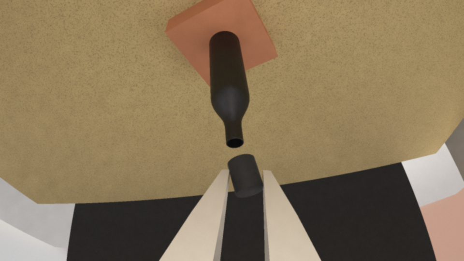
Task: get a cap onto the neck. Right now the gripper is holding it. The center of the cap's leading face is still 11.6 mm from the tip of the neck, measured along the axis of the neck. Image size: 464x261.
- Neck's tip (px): [234, 143]
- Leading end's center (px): [240, 160]
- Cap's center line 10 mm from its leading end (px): [245, 176]
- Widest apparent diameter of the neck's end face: 18 px
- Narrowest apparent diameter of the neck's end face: 10 px
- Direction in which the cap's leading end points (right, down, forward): [-0.25, -0.81, 0.53]
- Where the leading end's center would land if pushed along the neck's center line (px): [238, 143]
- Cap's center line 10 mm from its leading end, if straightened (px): [242, 176]
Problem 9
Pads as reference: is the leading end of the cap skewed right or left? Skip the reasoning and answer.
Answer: Left
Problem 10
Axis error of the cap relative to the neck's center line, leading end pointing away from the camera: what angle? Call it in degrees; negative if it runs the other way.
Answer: -5.0
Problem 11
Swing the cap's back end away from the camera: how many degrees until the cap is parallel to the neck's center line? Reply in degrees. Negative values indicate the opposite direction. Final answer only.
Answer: -5.0
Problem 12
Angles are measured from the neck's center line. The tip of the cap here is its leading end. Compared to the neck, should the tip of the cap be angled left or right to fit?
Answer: Right.
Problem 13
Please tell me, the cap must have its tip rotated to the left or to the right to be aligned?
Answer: To the right.
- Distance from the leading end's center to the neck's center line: 2 mm
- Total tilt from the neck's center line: 10.3°
